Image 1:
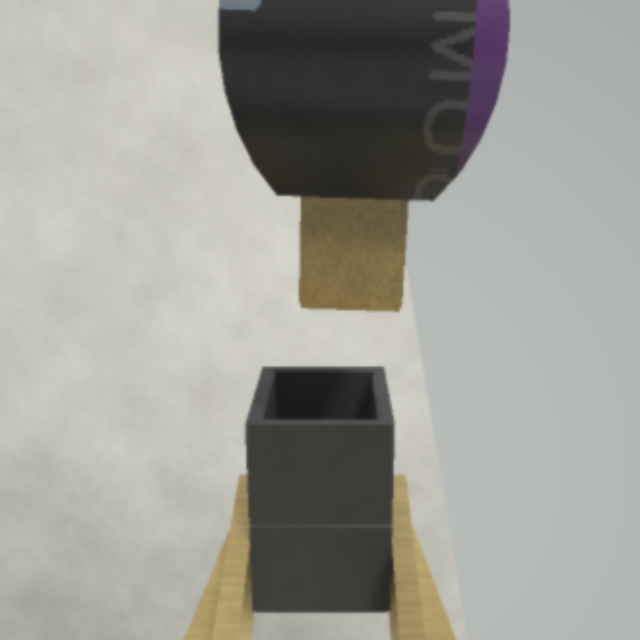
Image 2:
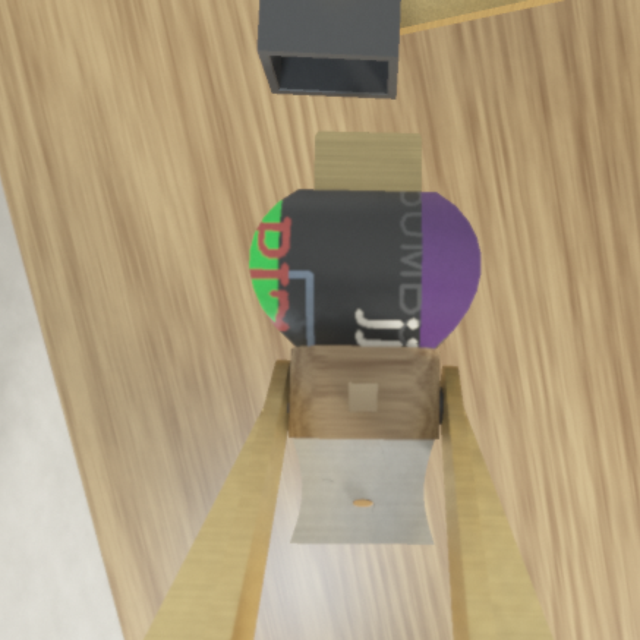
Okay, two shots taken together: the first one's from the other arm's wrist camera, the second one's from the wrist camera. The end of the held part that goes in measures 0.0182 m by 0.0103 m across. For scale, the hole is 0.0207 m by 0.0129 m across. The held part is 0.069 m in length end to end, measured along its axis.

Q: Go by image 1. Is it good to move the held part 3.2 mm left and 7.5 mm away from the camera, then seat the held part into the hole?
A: Yes. It's already straight, so go ahead.
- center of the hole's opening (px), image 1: [321, 392]
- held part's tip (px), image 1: [349, 292]
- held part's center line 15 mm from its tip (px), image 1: [354, 147]
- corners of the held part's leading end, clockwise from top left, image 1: [306, 276], [389, 279], [399, 311], [301, 308]
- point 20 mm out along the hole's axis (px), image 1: [320, 224]
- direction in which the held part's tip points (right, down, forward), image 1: [-0.03, 0.92, 0.38]
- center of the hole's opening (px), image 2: [331, 76]
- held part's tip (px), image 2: [369, 143]
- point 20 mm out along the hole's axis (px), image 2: [326, 183]
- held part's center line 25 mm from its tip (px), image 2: [366, 282]
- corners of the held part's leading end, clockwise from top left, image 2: [318, 131], [419, 133], [415, 155], [322, 153]
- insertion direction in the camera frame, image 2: [0.03, -1.00, 0.07]
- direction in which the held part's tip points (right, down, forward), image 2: [0.01, -0.99, 0.10]
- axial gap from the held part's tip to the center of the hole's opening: 13.6 mm
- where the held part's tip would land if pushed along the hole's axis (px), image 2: [371, 70]
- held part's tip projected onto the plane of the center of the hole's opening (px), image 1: [348, 411]
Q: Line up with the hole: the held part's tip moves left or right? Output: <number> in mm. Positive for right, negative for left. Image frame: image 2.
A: -7.3
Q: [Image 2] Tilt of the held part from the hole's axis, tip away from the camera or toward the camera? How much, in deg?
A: 2 degrees away
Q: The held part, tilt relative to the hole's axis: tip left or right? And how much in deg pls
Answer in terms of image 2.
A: 1 degree left
